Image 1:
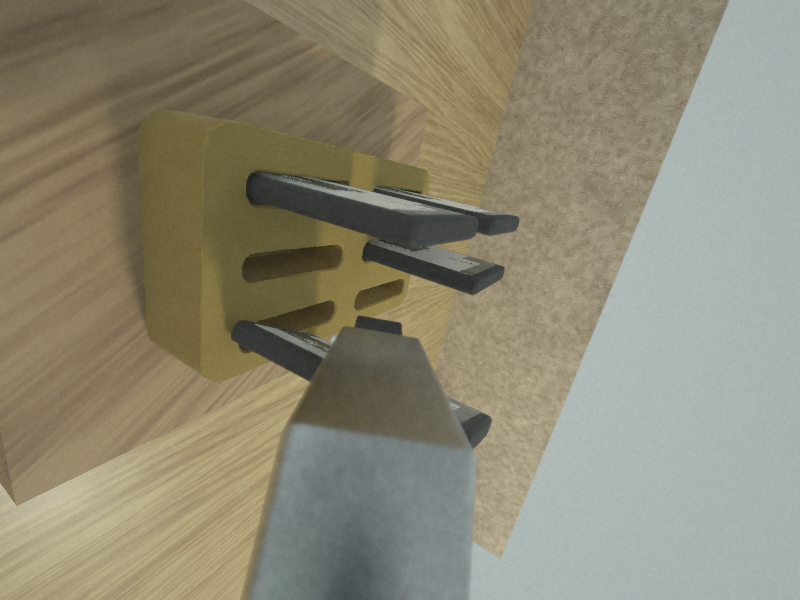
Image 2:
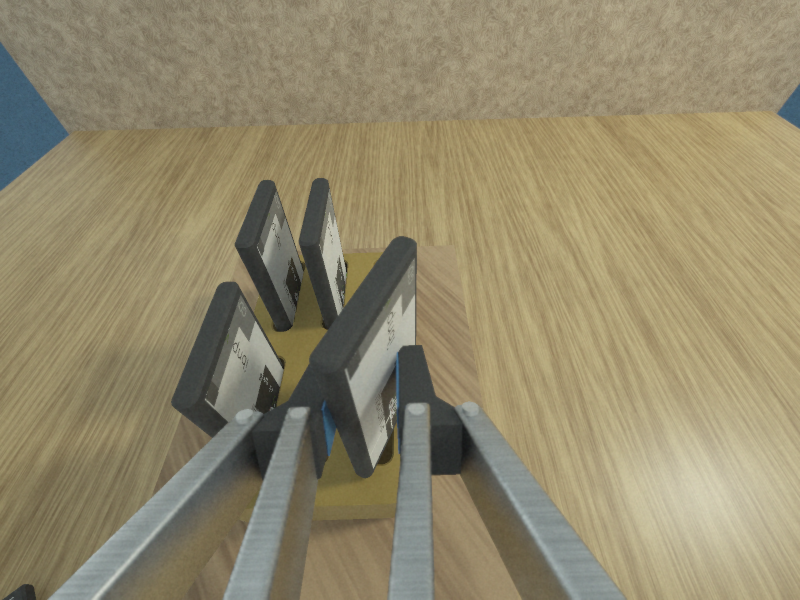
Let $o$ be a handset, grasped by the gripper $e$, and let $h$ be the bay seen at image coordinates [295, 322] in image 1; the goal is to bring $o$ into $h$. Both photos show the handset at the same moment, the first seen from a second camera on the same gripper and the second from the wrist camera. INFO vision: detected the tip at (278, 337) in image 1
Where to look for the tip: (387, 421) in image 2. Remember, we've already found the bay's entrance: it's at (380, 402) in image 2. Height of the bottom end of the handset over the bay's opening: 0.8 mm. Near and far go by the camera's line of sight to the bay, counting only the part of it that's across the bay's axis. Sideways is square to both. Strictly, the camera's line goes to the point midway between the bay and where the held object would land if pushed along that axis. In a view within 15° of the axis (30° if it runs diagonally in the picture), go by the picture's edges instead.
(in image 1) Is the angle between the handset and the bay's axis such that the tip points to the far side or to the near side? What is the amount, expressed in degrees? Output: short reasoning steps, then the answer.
Tip at (278, 337)
50 mm back along its center line: (369, 381)
If it were straight, that would be at (367, 383)
The difference has a component of 1.0 px to the far side
At about 1.02 px/mm, that's 1.0 / 1.02 = 1.0 mm
Its rear end leans asin(1.0 / 50) = 1° that way, so its tip points to the near side
Answer: 1° to the near side
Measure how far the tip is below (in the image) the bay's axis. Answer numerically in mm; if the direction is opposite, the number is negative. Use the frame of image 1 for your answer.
9.1
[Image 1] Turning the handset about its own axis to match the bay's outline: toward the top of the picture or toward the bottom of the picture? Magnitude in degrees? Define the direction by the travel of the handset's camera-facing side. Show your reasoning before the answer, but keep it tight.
Across its tip, its midline runs from (275, 343) to (281, 330)
Matched to the bay, that would run from (278, 343) to (279, 330)
So it's rolled about 26° toward the top of the picture
Answer: 26° down
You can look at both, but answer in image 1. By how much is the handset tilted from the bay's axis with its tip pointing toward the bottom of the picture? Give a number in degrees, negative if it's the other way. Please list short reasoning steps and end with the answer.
Tip at (278, 337)
50 mm back along its center line: (369, 381)
If it were straight, that would be at (367, 383)
The difference has a component of 2.3 px toward the top of the picture
At about 2.58 px/mm, that's 2.3 / 2.58 = 0.9 mm
Its rear end leans asin(0.9 / 50) = 1° that way, so its tip points toward the bottom of the picture
Answer: 1
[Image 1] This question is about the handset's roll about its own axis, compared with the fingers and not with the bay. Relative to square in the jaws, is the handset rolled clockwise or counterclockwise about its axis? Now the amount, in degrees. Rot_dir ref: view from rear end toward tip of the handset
26° clockwise
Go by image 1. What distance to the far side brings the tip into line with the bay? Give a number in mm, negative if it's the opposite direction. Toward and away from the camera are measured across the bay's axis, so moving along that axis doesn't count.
6.1
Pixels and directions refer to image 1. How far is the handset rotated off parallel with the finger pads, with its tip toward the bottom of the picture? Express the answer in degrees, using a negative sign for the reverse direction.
0
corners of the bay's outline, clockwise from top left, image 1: (241, 328), (337, 298), (334, 319), (239, 354)
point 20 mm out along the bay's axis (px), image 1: (327, 338)
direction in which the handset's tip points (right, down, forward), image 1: [-0.86, -0.31, 0.40]
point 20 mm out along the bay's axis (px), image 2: (377, 385)
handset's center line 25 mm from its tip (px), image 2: (384, 399)
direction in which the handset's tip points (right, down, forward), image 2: [0.03, 0.66, 0.75]
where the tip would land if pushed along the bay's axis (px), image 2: (387, 422)
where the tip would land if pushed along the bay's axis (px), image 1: (277, 336)
